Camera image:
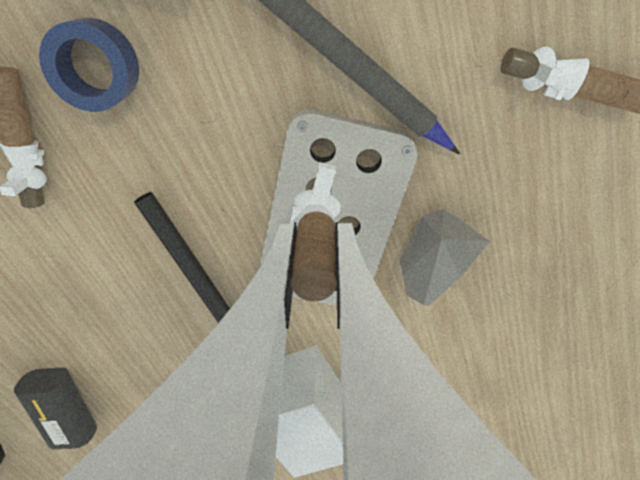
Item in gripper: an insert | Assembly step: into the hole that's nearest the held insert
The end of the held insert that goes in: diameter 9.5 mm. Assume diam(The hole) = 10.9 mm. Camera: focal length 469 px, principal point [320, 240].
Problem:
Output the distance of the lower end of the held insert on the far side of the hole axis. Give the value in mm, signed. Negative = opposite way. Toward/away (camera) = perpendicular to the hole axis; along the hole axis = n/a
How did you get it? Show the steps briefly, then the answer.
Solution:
Tip at [318, 189], hole at [322, 150]
Gap along the axis ≈ 28.7 mm
Pushed straight in, it lands at [319, 159]
Its miss has a component of 9.1 px farther from the camera
Scale that way ≈ 2.31 px/mm
Offset = 9.1 / 2.31 = 3.9 mm
=> 3.9
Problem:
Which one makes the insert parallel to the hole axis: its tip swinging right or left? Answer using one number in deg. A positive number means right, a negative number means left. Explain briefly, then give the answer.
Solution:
Tip at [318, 189]
50 mm back along its center line: [314, 267]
If it were straight, that would be at [314, 267]
The difference has a component of 0.0 px left
At about 3.7 px/mm, that's 0.0 / 3.7 = 0.0 mm
Its back end leans asin(0.0 / 50) = 0° that way
=> 0
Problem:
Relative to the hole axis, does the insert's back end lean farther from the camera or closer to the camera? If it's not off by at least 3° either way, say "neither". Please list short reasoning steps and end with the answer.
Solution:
Tip at [318, 189]
50 mm back along its center line: [314, 267]
If it were straight, that would be at [314, 267]
The difference has a component of 0.0 px closer to the camera
At about 3.06 px/mm, that's 0.0 / 3.06 = 0.0 mm
Its back end leans asin(0.0 / 50) = 0° that way
=> neither
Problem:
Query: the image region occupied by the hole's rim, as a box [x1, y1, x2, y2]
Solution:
[309, 137, 336, 163]
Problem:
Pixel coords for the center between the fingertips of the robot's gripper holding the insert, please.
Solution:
[316, 234]
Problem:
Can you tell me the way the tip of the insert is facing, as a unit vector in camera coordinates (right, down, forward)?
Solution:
[0.02, -0.52, 0.86]
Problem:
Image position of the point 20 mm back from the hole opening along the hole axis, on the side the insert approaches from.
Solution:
[322, 169]
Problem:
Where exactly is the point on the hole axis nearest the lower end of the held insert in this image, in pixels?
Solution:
[321, 179]
